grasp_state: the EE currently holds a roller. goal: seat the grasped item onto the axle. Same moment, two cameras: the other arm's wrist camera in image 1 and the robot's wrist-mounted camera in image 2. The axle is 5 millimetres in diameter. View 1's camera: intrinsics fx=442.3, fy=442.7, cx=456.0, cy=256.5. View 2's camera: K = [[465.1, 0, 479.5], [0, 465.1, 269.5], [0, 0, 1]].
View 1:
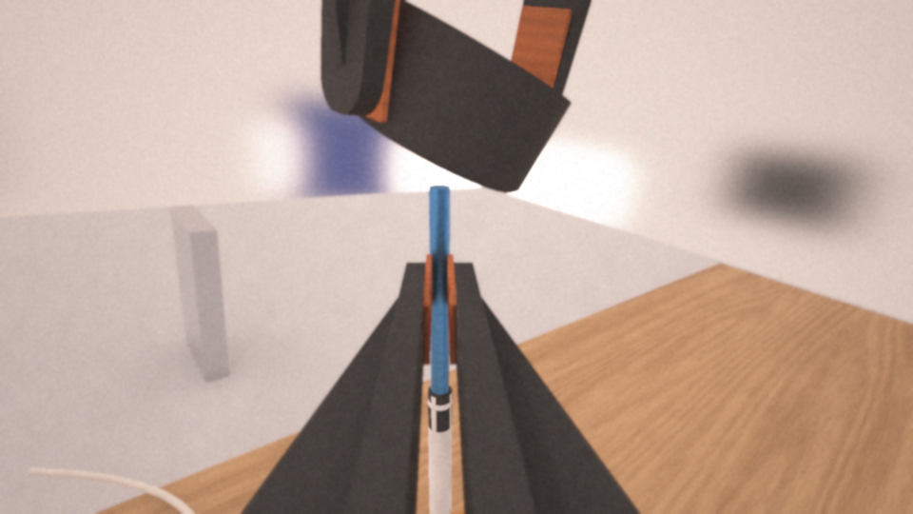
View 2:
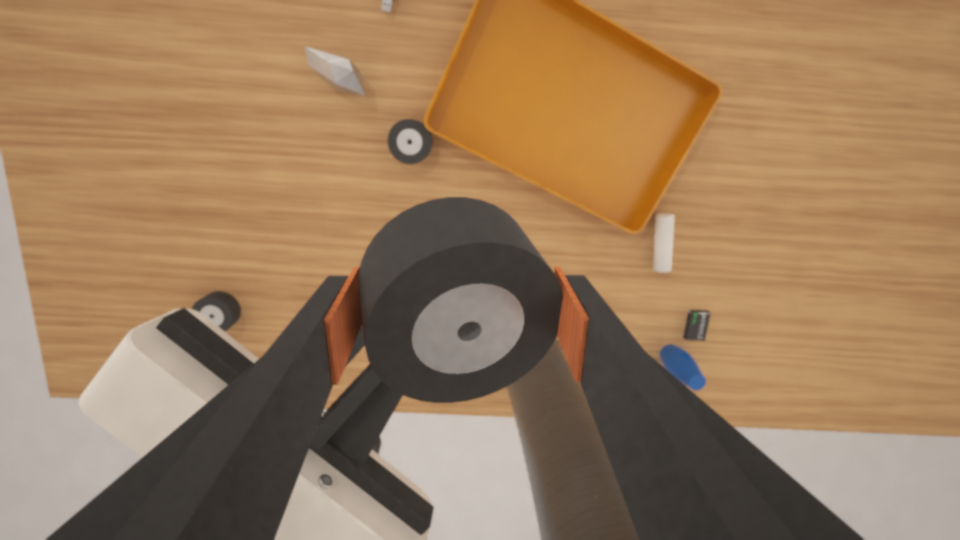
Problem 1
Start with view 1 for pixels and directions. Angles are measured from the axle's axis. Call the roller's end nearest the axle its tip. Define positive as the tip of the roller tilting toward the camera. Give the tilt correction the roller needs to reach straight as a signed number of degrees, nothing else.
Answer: 2.7

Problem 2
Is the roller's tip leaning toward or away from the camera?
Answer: It's leaning away from the camera.

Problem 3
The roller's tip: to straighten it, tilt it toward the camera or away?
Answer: Toward, by 2.7°.

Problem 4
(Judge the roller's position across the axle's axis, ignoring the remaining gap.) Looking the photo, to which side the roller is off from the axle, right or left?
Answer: Left

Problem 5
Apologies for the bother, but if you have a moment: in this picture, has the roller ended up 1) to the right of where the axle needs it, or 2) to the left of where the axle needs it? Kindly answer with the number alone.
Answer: 2

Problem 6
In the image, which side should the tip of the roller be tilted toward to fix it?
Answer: Right

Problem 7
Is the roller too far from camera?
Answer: No

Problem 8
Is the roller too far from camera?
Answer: No
